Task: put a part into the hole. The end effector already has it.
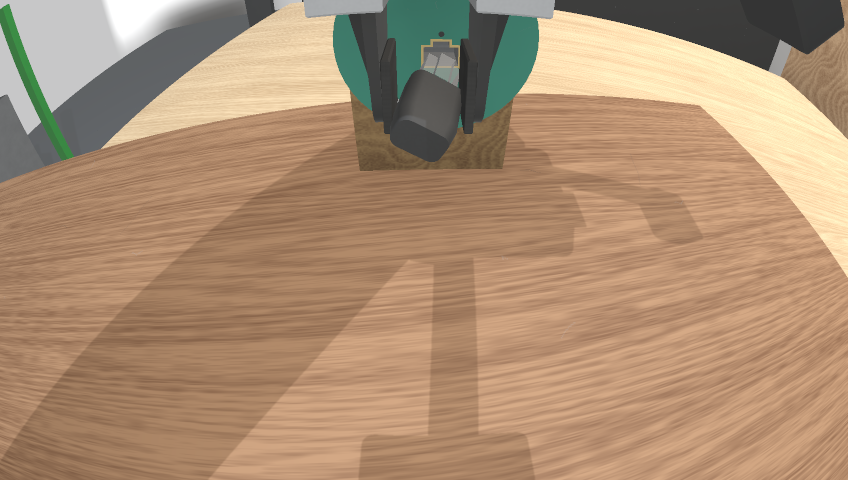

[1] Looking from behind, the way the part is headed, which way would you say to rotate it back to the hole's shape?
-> Counterclockwise.
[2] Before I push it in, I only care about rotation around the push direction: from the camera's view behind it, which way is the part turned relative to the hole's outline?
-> Clockwise
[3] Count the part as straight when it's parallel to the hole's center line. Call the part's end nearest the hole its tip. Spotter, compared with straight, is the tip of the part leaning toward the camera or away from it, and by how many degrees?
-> Toward the camera, 4°
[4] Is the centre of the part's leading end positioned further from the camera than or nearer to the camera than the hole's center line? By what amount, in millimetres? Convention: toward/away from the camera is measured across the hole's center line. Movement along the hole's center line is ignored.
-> 0 mm
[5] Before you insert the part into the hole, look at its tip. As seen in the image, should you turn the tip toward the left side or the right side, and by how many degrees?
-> The left side, 12 degrees
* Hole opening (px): [440, 56]
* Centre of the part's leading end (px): [440, 68]
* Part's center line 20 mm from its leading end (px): [430, 100]
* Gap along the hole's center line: 12 mm
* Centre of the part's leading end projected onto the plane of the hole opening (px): [438, 56]
